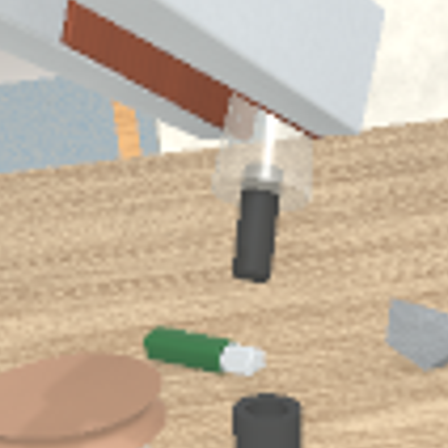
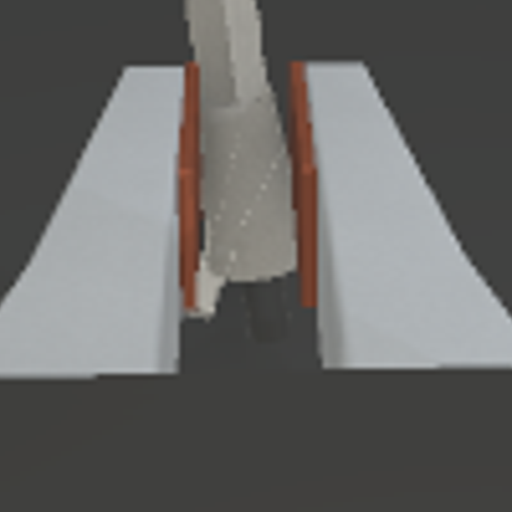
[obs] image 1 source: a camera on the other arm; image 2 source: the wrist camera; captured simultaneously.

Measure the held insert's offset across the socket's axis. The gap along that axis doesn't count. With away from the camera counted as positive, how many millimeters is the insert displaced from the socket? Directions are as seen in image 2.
-1.0 mm

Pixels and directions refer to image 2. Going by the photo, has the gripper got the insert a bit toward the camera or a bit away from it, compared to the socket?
A bit toward the camera, 1.0 mm.

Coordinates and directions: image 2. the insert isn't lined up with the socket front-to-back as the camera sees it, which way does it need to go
back, away from the camera

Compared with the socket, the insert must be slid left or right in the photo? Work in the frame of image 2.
Right

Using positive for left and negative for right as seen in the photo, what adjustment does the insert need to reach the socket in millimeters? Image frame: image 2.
-2.0 mm

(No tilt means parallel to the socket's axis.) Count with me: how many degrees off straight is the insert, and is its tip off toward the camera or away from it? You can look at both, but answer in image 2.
25 degrees, toward the camera.

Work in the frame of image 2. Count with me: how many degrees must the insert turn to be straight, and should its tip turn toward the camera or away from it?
25 degrees, away from the camera.

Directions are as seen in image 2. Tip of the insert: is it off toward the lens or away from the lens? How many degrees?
Toward the lens, 25°

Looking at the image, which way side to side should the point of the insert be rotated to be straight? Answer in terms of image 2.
Left
